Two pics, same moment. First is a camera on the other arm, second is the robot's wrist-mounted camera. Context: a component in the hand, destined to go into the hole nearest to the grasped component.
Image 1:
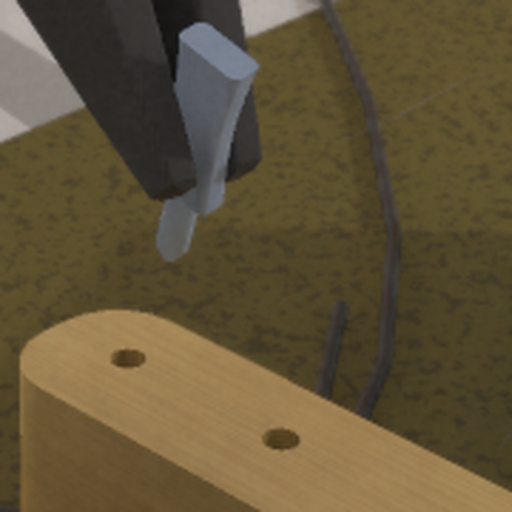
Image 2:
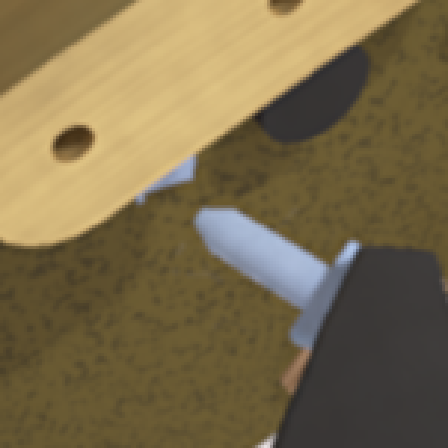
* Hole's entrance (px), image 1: (127, 358)
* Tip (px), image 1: (169, 256)
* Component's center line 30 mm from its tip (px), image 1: (211, 79)
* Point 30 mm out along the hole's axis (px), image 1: (129, 142)
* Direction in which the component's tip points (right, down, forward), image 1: [-0.18, 0.72, 0.67]
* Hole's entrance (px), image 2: (73, 143)
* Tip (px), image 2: (200, 216)
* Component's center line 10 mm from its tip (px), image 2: (297, 276)
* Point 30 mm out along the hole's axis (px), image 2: (233, 384)
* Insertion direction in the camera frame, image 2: [-0.61, -0.63, 0.48]
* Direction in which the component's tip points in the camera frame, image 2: [-0.85, -0.47, 0.25]
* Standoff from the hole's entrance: 16.3 mm
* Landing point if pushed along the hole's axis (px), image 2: (118, 102)
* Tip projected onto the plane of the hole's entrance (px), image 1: (167, 372)
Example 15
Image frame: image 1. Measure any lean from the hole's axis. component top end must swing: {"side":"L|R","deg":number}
{"side":"L","deg":8.1}
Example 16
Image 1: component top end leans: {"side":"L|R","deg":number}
{"side":"R","deg":8.1}
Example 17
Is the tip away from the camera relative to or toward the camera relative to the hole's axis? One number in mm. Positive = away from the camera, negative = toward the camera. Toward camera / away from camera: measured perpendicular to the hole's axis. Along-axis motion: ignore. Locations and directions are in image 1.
-3.3
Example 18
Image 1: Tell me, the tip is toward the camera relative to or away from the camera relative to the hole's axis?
Toward
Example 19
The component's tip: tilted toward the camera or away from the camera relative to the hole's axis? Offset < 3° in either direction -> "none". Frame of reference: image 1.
Away
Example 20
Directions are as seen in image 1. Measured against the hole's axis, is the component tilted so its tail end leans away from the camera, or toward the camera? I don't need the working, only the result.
Toward
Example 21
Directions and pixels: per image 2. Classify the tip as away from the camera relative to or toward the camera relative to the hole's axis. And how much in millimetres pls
Toward, 1.2 mm
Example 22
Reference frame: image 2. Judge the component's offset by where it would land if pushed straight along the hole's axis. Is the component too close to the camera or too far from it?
Too close
